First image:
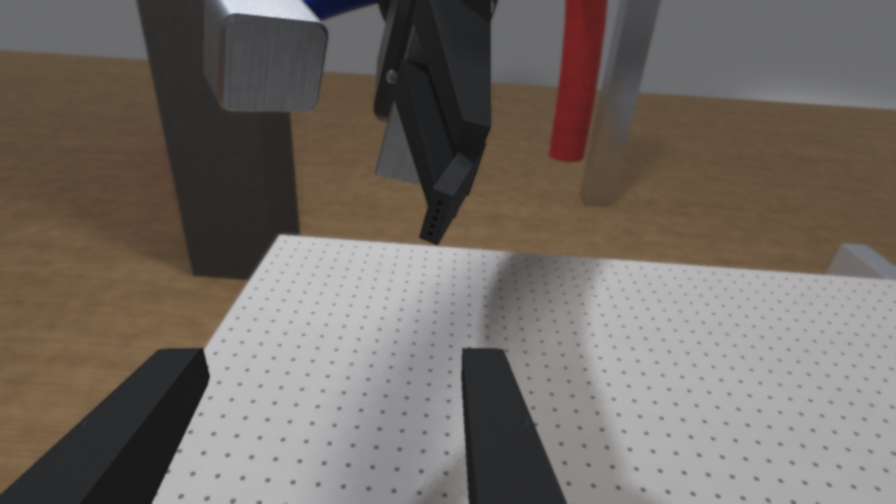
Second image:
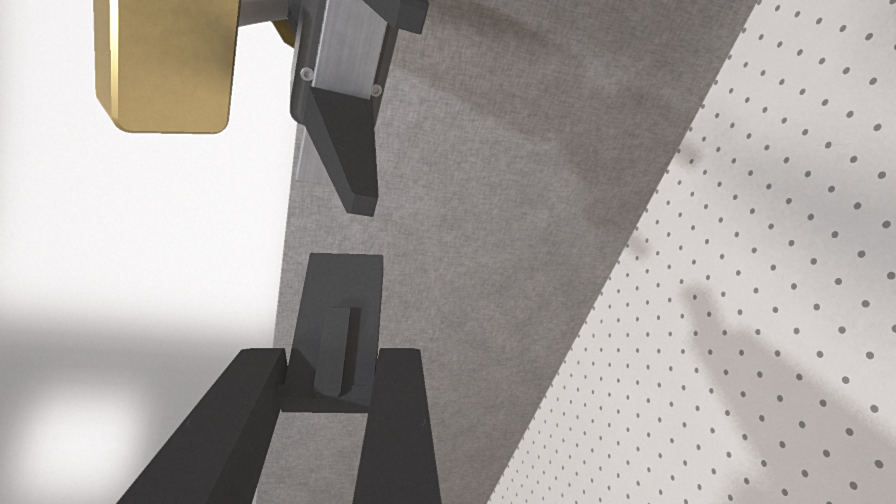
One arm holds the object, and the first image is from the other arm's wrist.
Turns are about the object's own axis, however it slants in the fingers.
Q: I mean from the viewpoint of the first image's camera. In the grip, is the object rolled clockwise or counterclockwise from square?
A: counterclockwise

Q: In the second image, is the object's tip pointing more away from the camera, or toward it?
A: away

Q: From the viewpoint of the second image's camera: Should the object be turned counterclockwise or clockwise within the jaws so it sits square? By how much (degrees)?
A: counterclockwise, 3 degrees
